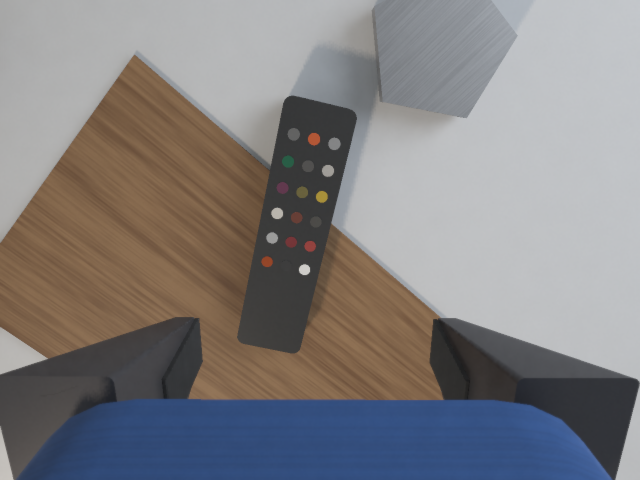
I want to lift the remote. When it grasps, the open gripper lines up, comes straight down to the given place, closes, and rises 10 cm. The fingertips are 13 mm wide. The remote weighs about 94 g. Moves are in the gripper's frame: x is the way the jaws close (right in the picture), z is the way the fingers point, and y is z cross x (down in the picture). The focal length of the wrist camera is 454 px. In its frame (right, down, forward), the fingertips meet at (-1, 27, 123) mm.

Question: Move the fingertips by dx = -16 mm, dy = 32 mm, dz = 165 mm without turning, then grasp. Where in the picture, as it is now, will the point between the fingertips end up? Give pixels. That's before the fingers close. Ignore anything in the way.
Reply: (292, 252)

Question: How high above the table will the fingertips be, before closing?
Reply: 11 mm

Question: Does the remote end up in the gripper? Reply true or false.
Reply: true

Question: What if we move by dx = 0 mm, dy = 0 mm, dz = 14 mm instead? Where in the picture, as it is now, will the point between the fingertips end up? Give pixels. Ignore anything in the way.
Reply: (316, 316)

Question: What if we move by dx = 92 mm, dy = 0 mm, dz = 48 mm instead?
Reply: (564, 275)

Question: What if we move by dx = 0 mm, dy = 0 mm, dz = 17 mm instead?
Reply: (316, 312)

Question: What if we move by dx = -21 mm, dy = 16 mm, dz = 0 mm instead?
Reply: (241, 390)

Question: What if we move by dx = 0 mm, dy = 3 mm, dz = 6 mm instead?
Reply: (316, 339)

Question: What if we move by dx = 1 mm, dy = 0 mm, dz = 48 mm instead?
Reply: (319, 274)

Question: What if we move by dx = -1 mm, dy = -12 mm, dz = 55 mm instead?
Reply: (315, 238)

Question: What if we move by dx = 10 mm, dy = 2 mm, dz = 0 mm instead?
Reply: (354, 348)
